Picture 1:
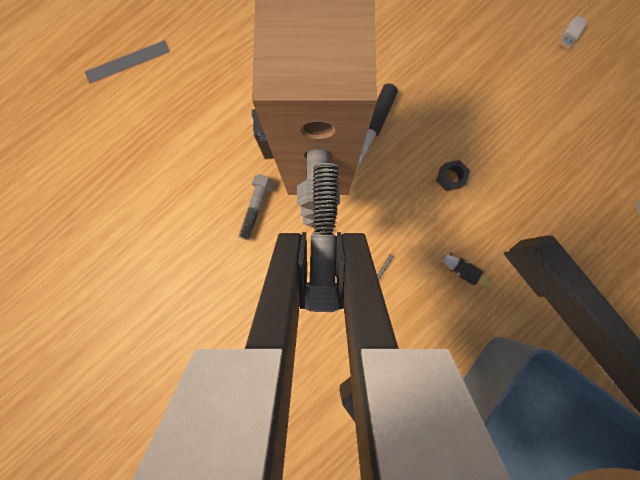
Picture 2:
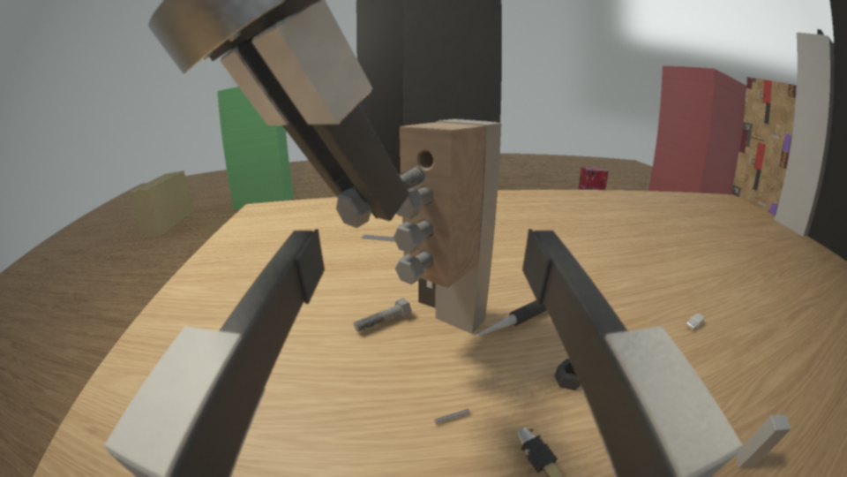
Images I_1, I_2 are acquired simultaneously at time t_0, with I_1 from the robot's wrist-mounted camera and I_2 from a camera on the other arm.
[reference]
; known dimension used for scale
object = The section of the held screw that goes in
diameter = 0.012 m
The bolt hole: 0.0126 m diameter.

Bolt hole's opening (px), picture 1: (317, 130)
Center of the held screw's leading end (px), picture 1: (326, 165)
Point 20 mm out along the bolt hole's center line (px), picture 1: (317, 176)
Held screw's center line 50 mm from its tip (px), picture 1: (322, 278)
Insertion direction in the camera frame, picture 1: [0.00, -0.99, 0.13]
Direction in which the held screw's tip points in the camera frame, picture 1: [0.03, -1.00, 0.00]
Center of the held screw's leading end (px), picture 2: (418, 174)
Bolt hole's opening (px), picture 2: (425, 159)
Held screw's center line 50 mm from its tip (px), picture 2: (363, 202)
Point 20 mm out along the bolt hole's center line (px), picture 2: (407, 164)
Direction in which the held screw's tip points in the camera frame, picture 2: [0.62, -0.45, 0.64]
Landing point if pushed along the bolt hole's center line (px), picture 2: (429, 171)
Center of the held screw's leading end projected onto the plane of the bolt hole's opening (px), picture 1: (326, 138)

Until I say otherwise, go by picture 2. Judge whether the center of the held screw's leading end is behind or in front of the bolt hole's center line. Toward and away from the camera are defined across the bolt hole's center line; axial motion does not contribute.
In front

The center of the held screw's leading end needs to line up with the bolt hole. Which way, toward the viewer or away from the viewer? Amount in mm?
Away, 1 mm

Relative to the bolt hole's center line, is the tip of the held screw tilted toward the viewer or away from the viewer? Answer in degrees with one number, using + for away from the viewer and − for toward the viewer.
-4

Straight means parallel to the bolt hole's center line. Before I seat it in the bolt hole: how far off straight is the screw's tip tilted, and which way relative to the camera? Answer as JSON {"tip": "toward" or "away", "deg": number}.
{"tip": "toward", "deg": 4}

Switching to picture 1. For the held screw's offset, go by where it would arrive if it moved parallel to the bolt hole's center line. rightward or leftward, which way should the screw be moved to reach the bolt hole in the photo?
leftward

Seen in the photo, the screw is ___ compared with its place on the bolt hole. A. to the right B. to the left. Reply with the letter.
A
